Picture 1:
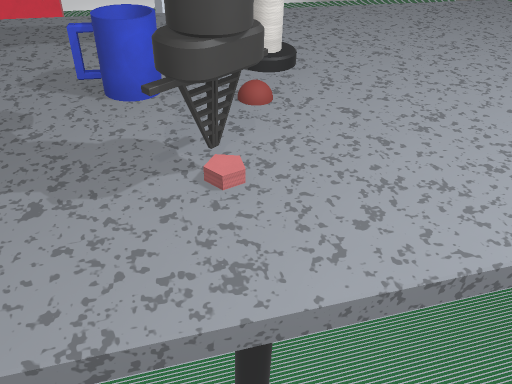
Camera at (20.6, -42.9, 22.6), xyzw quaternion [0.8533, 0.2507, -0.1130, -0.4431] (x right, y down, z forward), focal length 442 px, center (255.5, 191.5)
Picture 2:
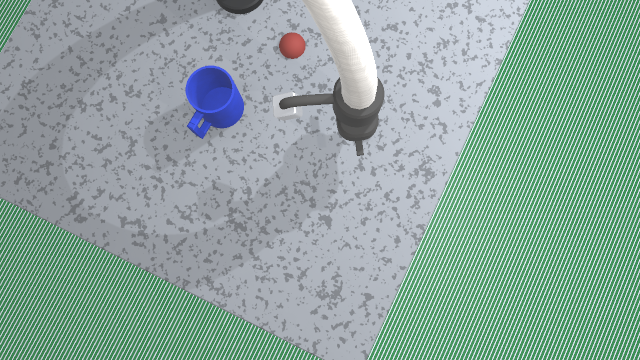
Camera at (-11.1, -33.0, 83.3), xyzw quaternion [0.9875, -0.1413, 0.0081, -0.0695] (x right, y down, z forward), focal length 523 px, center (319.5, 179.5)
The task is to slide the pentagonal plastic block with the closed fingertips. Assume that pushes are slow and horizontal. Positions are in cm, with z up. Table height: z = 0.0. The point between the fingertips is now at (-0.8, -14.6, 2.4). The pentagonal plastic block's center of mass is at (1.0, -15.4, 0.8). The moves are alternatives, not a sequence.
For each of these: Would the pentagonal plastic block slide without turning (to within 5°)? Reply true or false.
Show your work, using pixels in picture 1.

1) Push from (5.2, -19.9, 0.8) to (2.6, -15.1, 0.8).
Center of mass: (225, 171)
Path: (235, 212) to (241, 174)
Looking along the push, its line passes 1.5 cm right of the center of mass.
Pushing on the right turns it counterclockwise.
Answer: false

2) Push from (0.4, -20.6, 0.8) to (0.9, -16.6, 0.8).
Center of mass: (225, 171)
Path: (182, 196) to (216, 175)
The line of the push goes through the center of mass.
That leaves almost no lever to turn it.
Answer: true

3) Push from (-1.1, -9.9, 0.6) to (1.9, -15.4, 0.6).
Center of mass: (225, 171)
Path: (239, 141) to (232, 175)
Looking along the push, its line passes 0.7 cm left of the center of mass.
Pushing on the left turns it clockwise.
Answer: false

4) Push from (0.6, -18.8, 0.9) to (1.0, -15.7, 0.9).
Center of mass: (225, 171)
Path: (197, 185) to (223, 170)
The line of the push goes through the center of mass.
That leaves almost no lever to turn it.
Answer: true

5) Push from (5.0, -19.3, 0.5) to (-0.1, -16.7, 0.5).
Center of mass: (225, 171)
Path: (237, 209) to (206, 175)
Looking along the push, its line passes 1.7 cm left of the center of mass.
Pushing on the left turns it clockwise.
Answer: false
